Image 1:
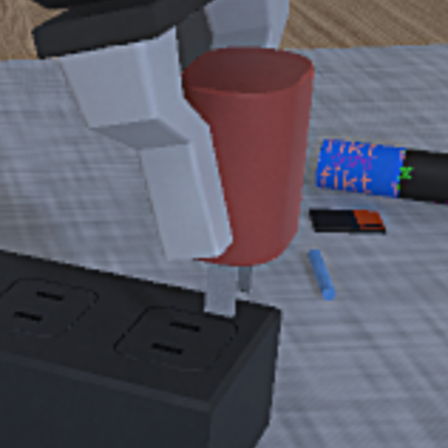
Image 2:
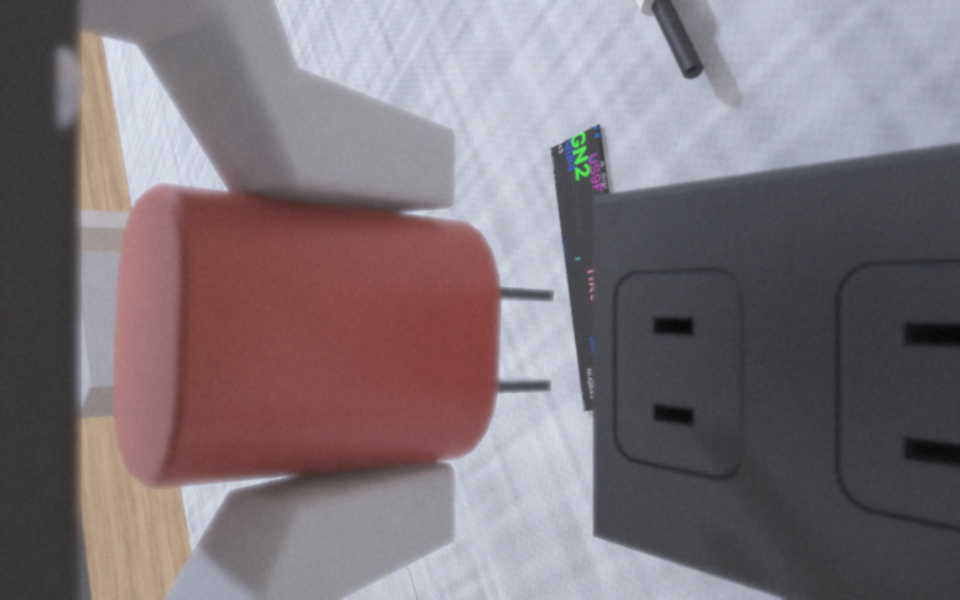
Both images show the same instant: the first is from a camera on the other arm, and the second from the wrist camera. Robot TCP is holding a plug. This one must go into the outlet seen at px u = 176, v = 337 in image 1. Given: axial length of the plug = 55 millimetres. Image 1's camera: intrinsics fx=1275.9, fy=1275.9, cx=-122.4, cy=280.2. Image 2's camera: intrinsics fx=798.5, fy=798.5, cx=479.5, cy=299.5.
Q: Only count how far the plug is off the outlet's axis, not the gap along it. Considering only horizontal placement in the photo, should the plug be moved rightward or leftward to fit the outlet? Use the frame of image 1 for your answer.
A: It should be moved leftward.

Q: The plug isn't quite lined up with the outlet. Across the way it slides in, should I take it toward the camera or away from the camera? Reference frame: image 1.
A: away

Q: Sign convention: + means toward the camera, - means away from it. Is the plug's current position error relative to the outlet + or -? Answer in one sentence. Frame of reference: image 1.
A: The error is +.

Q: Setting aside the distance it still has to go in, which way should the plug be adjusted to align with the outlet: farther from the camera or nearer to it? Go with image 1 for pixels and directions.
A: Farther

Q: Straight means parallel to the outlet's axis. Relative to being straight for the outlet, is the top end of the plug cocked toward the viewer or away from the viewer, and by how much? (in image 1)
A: Toward the viewer, 2°

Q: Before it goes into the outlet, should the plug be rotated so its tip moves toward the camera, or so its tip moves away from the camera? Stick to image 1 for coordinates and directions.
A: It should be rotated so its tip moves toward the camera.

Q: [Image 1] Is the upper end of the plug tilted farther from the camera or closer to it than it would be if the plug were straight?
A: closer
